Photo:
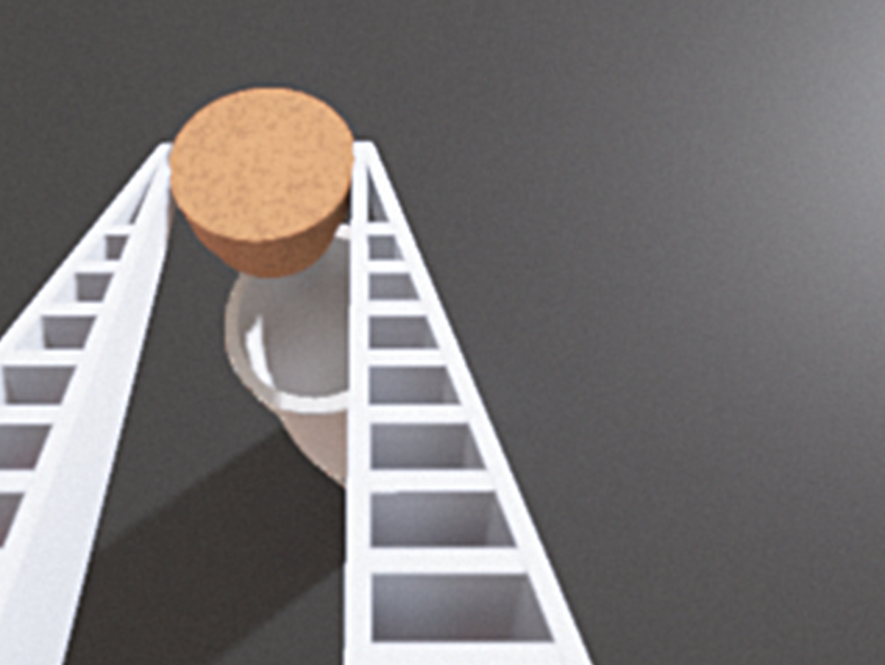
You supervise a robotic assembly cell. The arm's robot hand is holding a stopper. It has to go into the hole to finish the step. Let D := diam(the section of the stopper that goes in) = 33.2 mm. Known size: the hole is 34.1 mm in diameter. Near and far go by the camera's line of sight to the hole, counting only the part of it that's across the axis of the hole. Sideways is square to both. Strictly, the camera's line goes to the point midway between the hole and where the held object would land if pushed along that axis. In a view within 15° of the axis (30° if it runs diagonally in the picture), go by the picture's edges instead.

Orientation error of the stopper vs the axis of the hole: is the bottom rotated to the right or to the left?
Left
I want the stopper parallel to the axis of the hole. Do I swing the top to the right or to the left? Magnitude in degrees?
10° left
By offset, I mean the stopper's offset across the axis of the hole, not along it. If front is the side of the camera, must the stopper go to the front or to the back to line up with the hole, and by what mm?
To the front, 22 mm.
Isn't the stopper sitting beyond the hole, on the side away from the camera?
Yes
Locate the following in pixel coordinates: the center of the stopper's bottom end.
(274, 221)
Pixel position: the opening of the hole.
(319, 312)
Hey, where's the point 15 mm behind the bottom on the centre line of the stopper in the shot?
(266, 181)
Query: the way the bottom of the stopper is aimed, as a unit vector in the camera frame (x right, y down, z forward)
[0.00, 0.58, 0.82]
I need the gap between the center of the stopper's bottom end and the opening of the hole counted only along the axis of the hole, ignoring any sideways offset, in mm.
3
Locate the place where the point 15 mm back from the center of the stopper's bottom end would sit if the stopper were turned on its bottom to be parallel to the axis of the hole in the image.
(253, 187)
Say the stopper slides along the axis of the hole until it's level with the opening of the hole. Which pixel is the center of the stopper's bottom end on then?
(277, 226)
